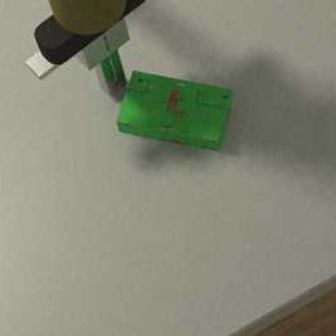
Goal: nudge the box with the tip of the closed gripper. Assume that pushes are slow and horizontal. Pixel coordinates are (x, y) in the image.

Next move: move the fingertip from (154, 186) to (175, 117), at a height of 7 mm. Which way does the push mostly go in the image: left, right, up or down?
up

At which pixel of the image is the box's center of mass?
(175, 110)

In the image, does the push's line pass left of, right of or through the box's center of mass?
Through it

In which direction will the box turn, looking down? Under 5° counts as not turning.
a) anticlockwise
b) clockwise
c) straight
c
